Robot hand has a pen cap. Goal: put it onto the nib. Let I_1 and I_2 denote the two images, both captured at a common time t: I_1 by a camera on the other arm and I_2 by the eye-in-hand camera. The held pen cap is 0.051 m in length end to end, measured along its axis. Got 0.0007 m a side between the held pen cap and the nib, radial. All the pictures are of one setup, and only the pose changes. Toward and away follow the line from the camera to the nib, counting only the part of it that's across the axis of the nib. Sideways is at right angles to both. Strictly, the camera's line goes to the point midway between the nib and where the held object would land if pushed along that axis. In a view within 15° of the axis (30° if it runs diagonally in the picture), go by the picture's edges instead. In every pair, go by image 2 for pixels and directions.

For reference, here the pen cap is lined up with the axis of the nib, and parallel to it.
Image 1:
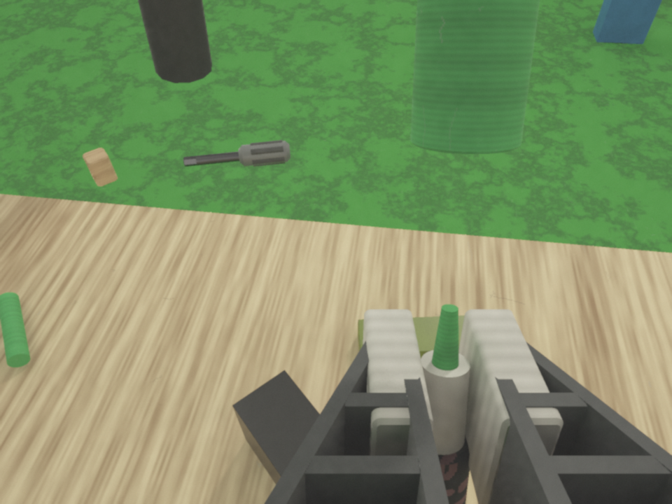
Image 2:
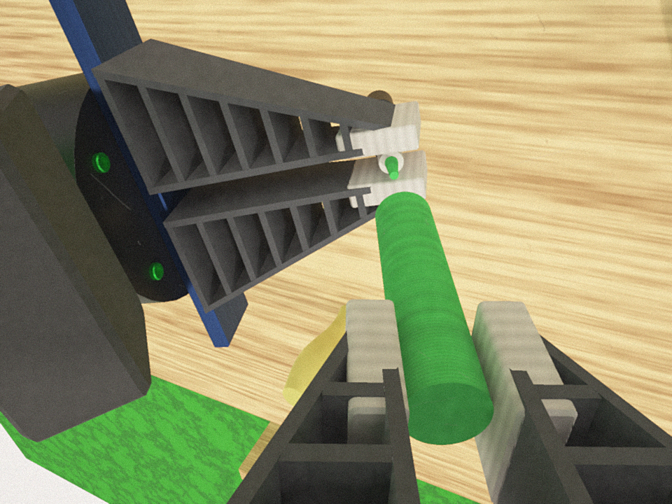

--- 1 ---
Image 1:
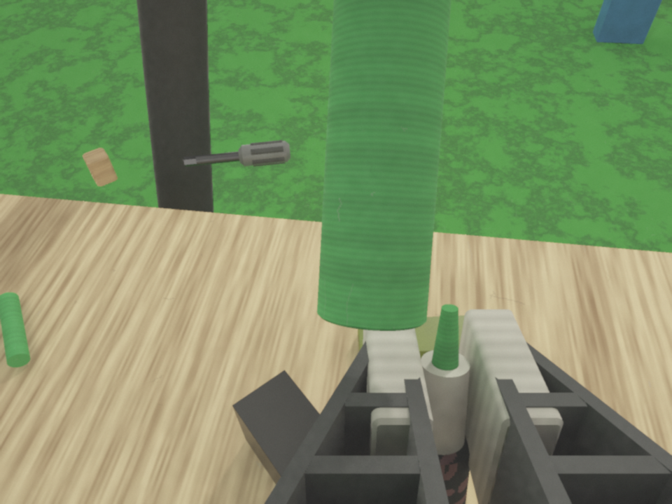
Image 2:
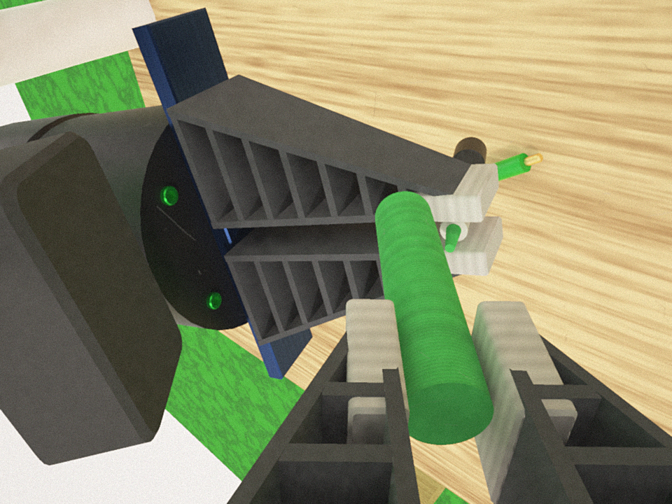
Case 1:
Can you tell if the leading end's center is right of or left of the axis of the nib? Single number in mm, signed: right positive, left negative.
-11
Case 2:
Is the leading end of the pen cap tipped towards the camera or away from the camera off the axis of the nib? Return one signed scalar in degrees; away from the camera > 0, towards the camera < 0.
3
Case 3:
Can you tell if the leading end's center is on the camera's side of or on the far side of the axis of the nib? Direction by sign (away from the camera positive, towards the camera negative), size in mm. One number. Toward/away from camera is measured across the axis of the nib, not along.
-6
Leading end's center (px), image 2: (403, 216)
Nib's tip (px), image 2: (449, 248)
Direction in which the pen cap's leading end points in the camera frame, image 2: [0.00, -0.54, 0.84]

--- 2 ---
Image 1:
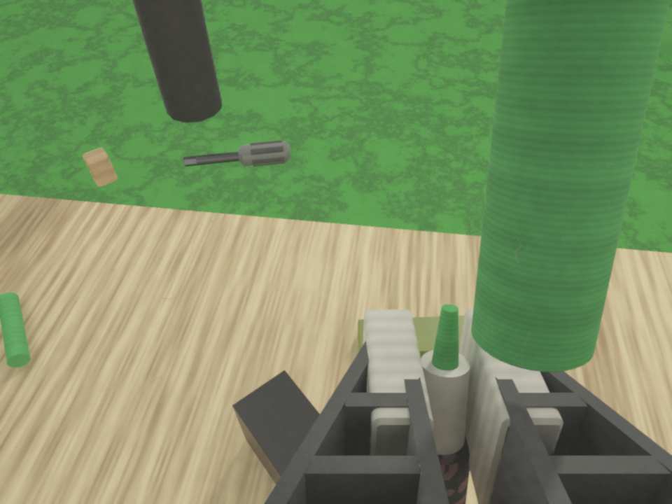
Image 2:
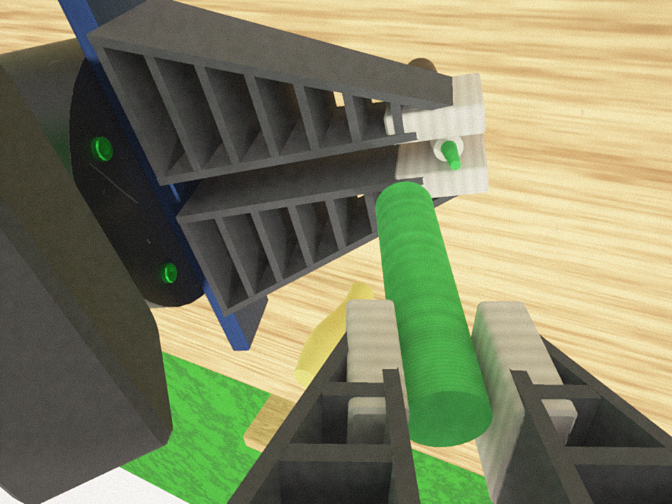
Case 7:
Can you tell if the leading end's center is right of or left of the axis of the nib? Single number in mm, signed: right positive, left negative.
-12
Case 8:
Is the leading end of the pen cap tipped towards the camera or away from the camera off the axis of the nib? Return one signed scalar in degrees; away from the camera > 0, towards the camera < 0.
0
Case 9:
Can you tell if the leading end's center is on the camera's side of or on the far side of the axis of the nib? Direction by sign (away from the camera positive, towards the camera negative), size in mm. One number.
4
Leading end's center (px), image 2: (403, 206)
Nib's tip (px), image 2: (455, 165)
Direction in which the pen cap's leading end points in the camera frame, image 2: [0.00, -0.60, 0.80]

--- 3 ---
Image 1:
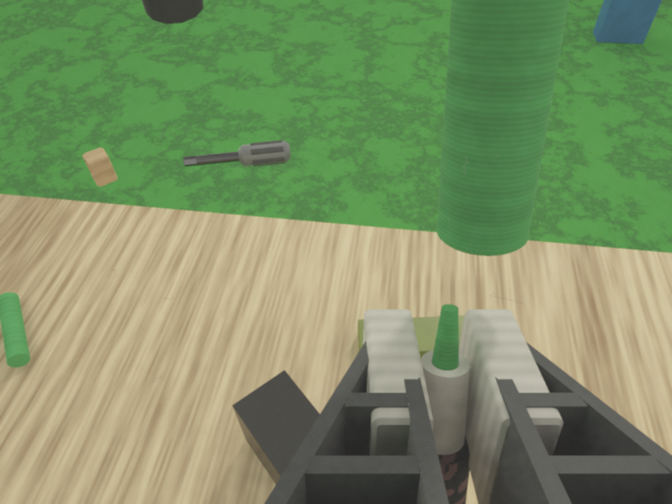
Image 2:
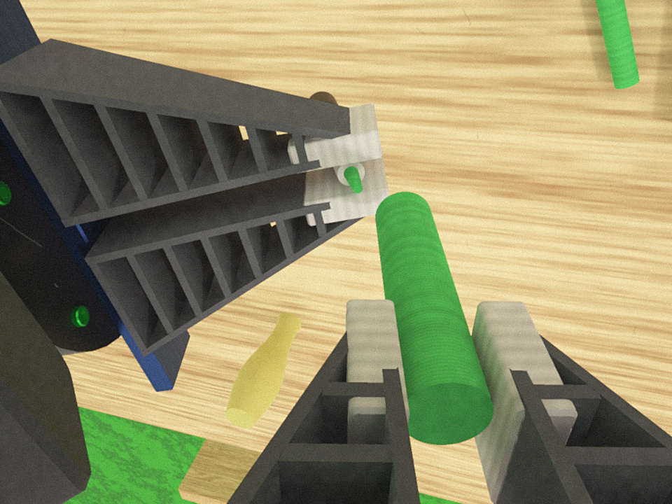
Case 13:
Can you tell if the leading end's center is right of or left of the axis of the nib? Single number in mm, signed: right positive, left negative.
6
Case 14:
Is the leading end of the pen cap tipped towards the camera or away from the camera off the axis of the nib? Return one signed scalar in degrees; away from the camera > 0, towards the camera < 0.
4
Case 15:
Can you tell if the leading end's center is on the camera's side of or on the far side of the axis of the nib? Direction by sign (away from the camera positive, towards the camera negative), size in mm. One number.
7
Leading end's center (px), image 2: (403, 216)
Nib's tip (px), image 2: (358, 189)
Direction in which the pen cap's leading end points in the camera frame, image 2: [0.00, -0.54, 0.84]
